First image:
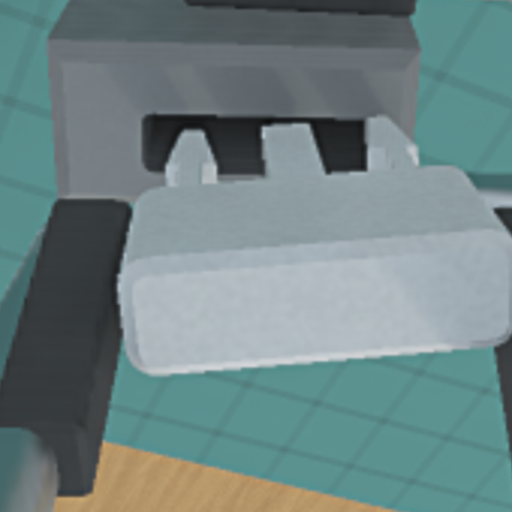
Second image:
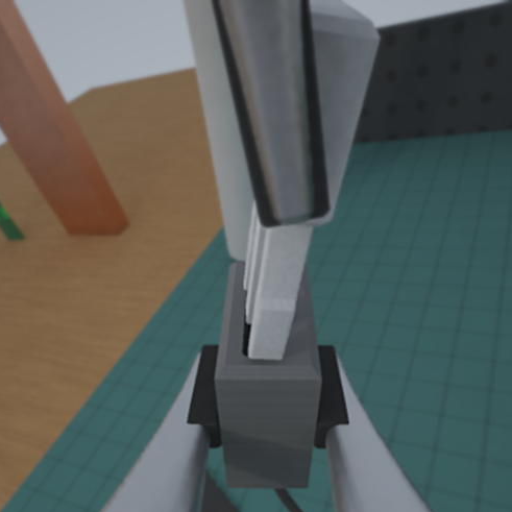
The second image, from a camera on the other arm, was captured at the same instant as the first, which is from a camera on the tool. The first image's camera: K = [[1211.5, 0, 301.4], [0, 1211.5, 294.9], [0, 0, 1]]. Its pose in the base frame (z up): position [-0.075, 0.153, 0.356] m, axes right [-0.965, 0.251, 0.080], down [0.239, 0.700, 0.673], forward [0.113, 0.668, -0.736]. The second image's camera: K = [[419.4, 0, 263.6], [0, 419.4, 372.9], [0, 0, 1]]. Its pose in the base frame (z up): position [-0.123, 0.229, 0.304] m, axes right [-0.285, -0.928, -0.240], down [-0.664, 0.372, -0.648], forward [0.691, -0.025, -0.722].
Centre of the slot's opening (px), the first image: [260, 146]
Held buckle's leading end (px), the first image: [286, 151]
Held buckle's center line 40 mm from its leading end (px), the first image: [318, 288]
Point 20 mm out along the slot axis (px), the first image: [256, 231]
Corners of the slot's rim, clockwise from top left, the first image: [140, 113], [380, 119], [376, 178], [142, 172]
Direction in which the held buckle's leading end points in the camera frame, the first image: [-0.07, -0.35, 0.93]
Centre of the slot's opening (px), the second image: [261, 314]
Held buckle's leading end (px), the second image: [261, 317]
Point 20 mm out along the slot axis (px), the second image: [260, 208]
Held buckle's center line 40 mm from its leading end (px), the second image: [307, 42]
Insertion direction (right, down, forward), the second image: [0.00, 0.72, 0.69]
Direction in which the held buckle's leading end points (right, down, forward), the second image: [-0.13, 0.68, 0.72]
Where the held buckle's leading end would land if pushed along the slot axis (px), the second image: [261, 322]
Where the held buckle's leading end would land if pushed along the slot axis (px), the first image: [286, 147]

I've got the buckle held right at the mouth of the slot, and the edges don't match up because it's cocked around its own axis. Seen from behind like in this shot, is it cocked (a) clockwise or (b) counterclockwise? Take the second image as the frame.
b

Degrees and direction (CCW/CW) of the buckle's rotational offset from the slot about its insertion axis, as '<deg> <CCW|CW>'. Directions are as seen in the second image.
5 CCW

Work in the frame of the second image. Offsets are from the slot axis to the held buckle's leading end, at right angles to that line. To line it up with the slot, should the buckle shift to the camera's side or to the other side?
the other side

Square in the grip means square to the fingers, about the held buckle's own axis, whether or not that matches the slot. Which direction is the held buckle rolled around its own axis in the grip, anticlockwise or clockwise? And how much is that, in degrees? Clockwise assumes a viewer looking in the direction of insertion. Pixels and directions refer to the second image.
Anticlockwise, 4°

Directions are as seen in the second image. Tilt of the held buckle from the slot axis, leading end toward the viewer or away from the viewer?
Away

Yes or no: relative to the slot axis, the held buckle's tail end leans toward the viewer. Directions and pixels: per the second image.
Yes

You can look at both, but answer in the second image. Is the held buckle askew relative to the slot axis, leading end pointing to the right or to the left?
Left

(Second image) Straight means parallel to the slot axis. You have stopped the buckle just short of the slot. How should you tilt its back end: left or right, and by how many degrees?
Left, 8°

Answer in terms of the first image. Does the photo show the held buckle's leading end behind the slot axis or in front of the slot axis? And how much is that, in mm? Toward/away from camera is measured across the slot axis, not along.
0.0 mm
